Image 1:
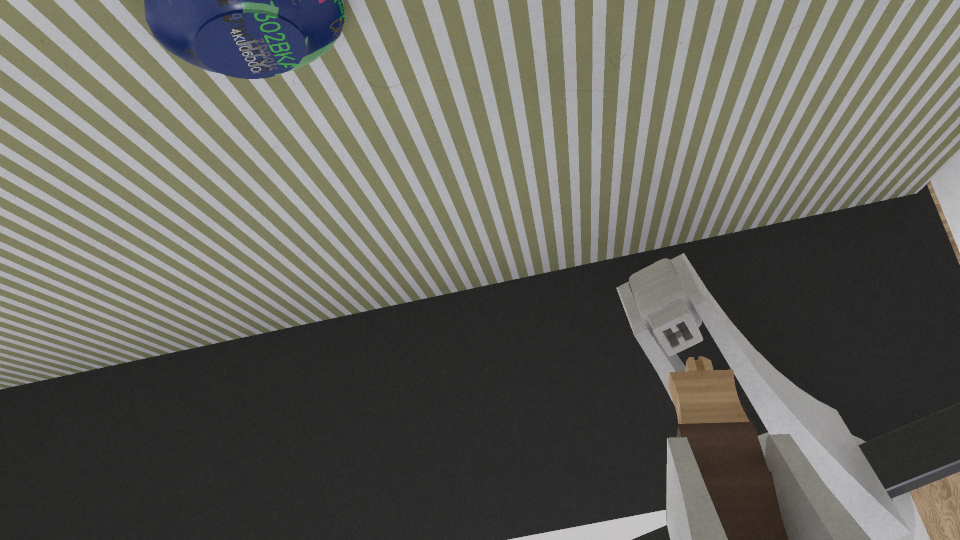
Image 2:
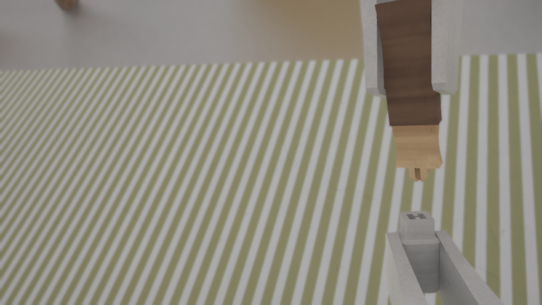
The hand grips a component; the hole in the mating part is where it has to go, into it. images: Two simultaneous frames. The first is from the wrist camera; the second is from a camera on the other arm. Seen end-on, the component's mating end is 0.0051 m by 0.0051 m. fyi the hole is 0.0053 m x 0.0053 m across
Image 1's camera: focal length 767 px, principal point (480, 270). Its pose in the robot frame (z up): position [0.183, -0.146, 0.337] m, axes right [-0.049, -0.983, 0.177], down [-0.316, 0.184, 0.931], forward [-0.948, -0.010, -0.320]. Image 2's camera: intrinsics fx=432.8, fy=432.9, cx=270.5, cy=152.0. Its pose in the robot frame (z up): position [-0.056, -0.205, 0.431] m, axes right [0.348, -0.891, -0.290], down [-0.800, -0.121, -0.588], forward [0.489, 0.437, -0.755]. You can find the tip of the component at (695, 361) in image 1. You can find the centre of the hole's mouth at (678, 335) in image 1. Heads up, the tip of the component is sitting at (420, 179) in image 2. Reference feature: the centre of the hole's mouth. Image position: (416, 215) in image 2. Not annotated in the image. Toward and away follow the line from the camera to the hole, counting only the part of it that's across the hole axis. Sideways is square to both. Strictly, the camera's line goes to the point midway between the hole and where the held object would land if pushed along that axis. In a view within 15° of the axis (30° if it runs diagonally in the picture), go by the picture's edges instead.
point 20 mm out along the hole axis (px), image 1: (700, 390)
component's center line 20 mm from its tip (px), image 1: (715, 437)
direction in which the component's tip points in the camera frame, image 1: [0.02, -0.64, 0.77]
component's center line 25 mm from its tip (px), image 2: (413, 102)
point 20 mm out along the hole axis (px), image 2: (416, 153)
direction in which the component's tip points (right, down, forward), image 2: [0.19, 0.93, 0.31]
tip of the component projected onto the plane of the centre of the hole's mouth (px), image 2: (420, 215)
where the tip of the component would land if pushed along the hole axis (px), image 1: (682, 331)
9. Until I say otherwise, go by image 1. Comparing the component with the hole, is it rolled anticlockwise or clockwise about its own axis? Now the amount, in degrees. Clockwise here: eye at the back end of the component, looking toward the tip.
clockwise, 28°
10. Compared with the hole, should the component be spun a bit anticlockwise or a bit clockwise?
anticlockwise
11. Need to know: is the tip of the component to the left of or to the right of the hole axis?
right
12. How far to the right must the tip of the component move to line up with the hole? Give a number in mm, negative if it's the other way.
-1.2
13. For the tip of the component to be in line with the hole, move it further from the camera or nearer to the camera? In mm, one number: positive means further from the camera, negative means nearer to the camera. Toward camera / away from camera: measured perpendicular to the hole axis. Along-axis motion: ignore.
0.7
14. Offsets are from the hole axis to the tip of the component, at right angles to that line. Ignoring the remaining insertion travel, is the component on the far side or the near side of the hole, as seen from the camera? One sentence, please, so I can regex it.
It is on the near side.
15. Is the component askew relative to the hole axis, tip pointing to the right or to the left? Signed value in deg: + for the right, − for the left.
6
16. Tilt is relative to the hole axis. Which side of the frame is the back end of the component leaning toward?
Left
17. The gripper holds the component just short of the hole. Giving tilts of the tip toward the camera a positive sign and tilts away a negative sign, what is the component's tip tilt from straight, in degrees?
+8°
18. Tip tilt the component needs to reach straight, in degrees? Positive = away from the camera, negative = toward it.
+8°
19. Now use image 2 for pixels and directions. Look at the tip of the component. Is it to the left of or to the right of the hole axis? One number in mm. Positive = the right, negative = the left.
1.1
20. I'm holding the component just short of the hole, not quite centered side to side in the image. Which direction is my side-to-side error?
Rightward.
